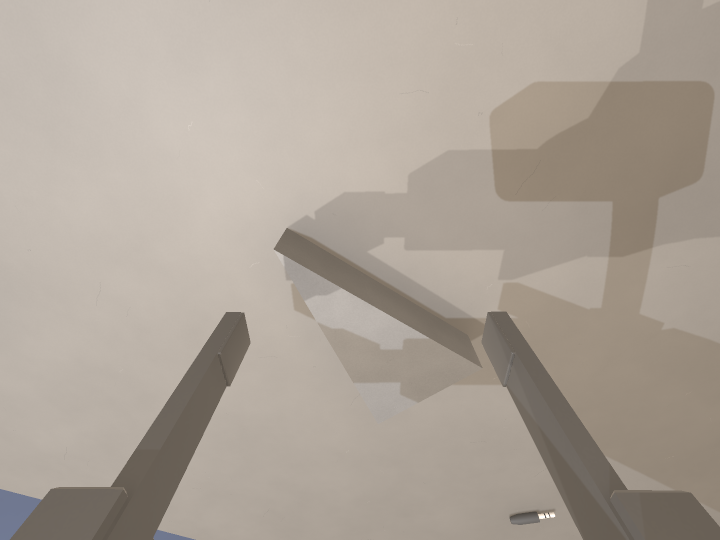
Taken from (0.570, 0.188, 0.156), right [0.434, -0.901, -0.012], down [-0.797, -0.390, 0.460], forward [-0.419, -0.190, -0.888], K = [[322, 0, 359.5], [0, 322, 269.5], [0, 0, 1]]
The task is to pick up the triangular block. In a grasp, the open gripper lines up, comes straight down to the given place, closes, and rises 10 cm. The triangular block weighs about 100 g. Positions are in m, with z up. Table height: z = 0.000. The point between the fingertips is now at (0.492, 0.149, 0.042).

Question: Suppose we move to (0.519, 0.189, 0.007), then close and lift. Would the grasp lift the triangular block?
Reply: No.

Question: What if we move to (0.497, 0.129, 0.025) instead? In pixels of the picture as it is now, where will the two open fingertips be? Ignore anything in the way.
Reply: (299, 311) and (511, 311)
